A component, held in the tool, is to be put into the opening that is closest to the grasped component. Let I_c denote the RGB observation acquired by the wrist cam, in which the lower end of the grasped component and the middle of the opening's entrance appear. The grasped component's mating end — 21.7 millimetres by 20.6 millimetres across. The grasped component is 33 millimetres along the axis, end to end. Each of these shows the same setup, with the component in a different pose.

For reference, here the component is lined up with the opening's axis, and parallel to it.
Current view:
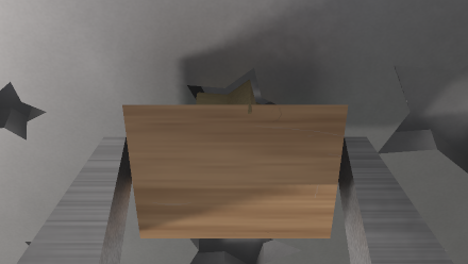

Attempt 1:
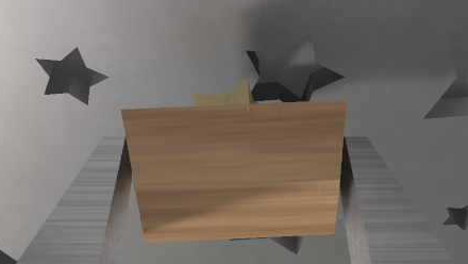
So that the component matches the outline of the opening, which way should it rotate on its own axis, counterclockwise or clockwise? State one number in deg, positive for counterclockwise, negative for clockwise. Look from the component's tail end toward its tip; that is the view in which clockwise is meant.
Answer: -2
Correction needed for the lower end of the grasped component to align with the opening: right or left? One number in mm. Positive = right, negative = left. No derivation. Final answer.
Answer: +14.6
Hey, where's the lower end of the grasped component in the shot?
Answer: (233, 112)
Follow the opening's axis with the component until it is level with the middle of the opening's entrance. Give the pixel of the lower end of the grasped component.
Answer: (233, 84)

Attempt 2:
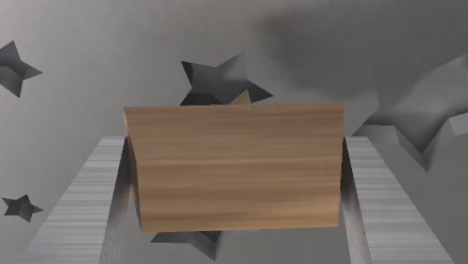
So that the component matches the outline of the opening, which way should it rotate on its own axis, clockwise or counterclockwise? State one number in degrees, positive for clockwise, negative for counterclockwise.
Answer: +7
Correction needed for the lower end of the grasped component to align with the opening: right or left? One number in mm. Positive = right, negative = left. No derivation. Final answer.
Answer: -3.2
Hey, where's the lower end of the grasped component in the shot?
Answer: (233, 127)
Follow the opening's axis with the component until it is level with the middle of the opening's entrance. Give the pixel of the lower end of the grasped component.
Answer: (233, 92)
